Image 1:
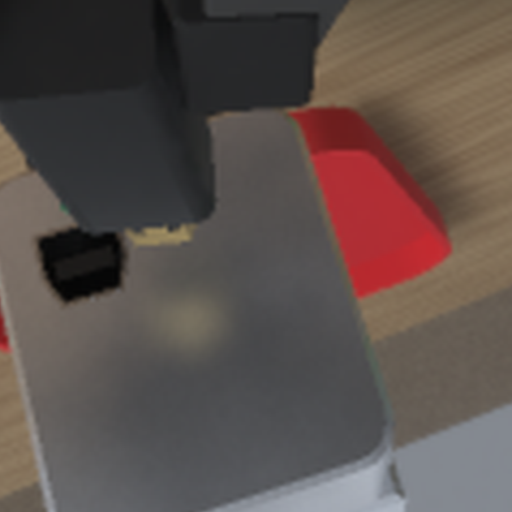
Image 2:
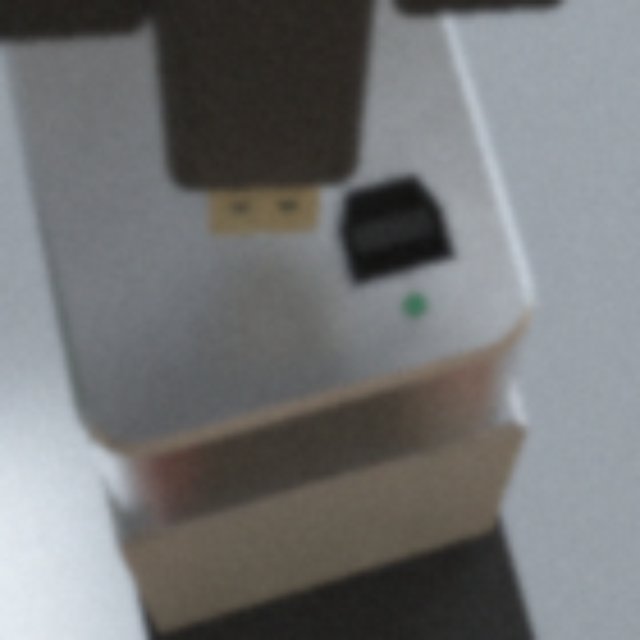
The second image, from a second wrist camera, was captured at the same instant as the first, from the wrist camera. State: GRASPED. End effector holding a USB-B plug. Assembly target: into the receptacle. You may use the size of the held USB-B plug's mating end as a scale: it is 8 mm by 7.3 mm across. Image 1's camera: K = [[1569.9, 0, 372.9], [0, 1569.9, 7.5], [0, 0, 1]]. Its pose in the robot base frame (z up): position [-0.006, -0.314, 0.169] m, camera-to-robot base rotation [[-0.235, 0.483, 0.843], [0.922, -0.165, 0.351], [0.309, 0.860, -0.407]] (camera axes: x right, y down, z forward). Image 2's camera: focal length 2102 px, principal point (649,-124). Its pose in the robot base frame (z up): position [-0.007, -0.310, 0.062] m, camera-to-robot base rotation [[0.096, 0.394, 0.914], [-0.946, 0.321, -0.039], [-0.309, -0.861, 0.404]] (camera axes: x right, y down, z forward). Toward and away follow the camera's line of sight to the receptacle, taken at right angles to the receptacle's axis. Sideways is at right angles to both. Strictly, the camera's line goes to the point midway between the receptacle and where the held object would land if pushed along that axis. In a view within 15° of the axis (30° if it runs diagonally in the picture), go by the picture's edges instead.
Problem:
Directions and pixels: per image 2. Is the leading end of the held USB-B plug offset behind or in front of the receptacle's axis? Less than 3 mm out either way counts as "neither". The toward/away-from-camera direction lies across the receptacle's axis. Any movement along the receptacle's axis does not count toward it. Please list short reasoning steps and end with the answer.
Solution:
Image 2: leading end at (263,189), receptacle at (392,227)
Image 1: leading end at (162,209), receptacle at (83,261)
Let g be the gap along the axis, d the offset away from image 2's camera, and s the offset to the right in image 2
s ≈ -10.1 mm
In image 2 it looks 2.2 mm out along the axis: 0.31 g + 0.95 d + 0.09 s = 2.2
In image 1 it looks 0.6 mm out along the axis: 0.32 g - 0.84 d + 0.44 s = 0.6
Solving: g = 13.1 mm, d = -1.0 mm
Final answer: neither

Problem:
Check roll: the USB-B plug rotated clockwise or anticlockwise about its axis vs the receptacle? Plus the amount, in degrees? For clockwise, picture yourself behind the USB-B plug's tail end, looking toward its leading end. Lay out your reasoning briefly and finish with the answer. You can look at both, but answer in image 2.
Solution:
Across its leading end, its midline runs from (209,191) to (316,187)
Matched to the receptacle, that would run from (210,202) to (314,176)
So it's rolled about 12° clockwise
Final answer: 12 degrees clockwise

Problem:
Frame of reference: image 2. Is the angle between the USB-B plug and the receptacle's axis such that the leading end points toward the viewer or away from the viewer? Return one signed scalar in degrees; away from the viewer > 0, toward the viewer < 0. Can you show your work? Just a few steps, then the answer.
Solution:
Leading end at (263,189)
20 mm back along its center line: (263,76)
If it were straight, that would be at (254,92)
The difference has a component of 15.7 px away from the viewer
At about 13.8 px/mm, that's 15.7 / 13.8 = 1.1 mm
Its tail end leans asin(1.1 / 20) = 3° that way, so its leading end points toward the viewer
Final answer: -3
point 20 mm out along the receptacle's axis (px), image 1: (51,203)
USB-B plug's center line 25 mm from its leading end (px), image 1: (122,136)
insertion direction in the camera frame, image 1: [-0.01, 0.43, 0.90]
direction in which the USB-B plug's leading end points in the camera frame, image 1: [0.02, 0.38, 0.93]
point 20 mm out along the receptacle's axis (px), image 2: (399,142)
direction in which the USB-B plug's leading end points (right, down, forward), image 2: [-0.16, 0.51, 0.85]
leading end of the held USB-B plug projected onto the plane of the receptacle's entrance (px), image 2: (267,242)
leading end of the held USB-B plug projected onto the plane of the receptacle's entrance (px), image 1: (175,246)
